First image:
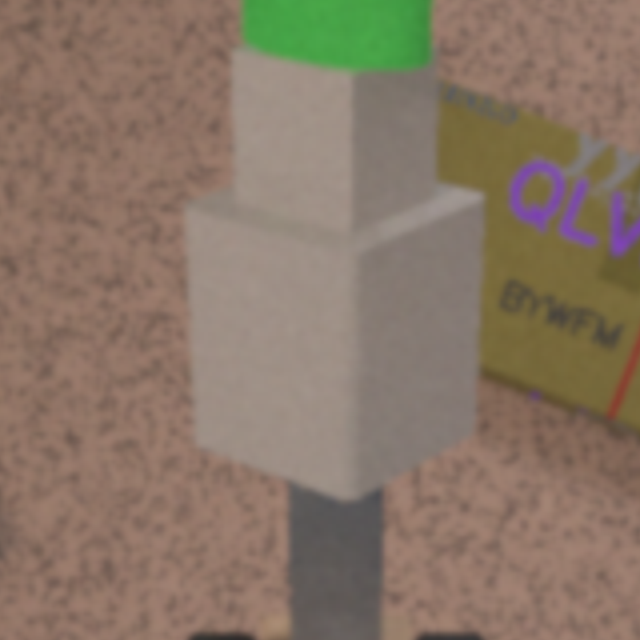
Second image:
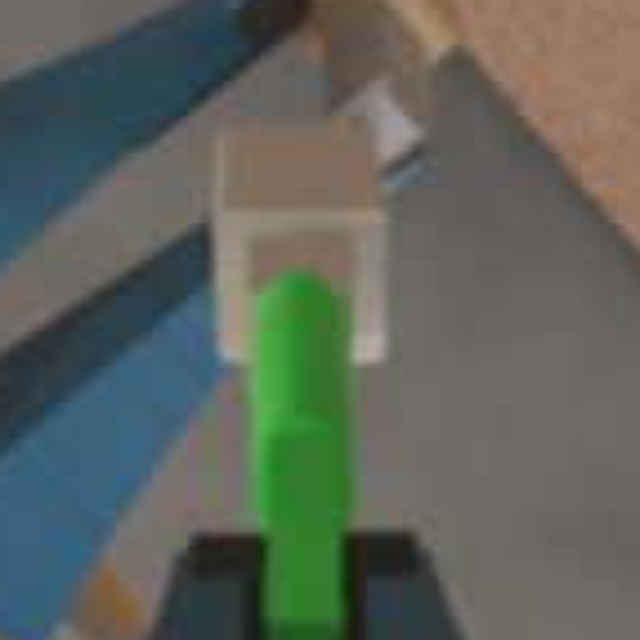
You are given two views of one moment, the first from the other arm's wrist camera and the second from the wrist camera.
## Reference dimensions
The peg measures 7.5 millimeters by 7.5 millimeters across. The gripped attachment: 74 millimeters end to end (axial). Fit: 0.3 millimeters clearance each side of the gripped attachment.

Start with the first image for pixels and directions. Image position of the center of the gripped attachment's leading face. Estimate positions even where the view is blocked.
[335, 440]

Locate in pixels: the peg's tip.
[335, 397]

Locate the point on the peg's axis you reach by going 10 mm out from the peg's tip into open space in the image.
[335, 273]

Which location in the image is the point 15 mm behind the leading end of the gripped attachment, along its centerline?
[335, 240]

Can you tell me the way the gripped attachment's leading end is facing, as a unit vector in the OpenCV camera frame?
[0.00, 0.84, 0.55]

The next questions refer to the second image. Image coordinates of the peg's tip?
[381, 131]

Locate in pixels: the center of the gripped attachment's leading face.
[299, 198]

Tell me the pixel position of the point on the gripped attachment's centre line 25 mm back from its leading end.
[301, 328]

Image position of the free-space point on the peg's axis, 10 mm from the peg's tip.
[385, 177]

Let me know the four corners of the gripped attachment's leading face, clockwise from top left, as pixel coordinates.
[218, 125], [379, 123], [377, 269], [223, 270]

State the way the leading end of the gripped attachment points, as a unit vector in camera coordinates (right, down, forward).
[0.00, -0.63, 0.78]

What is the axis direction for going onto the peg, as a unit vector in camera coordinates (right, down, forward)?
[0.00, -0.63, 0.78]

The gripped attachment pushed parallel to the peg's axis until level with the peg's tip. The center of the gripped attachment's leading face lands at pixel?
[299, 193]

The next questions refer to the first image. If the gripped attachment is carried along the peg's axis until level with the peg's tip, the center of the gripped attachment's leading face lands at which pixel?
[335, 453]

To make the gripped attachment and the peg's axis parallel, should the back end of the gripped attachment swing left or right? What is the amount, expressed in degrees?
0 degrees

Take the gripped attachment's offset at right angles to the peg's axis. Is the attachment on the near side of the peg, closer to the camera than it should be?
Yes
